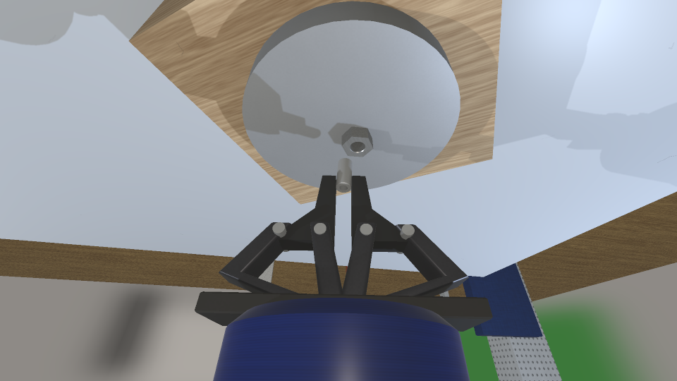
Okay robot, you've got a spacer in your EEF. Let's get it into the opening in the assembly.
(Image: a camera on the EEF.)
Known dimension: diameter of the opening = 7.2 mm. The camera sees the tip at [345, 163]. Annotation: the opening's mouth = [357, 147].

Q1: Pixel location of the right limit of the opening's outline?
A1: [365, 147]
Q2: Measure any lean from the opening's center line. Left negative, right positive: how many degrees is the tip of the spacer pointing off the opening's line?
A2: 3°
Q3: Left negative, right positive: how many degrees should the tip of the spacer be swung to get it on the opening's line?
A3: -3°
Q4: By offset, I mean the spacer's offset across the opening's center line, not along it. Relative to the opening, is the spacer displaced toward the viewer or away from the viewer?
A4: Away from the viewer
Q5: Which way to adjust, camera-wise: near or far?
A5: Near.
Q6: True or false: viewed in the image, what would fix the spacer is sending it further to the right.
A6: True
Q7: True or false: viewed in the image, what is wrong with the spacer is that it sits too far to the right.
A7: False
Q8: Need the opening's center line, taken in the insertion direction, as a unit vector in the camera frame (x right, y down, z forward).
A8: [0.00, -0.83, 0.56]
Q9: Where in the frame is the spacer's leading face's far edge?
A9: [345, 168]
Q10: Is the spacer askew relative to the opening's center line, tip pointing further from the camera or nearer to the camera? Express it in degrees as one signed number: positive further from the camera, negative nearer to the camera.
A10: 6
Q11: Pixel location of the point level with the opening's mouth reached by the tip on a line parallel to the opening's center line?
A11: [345, 150]
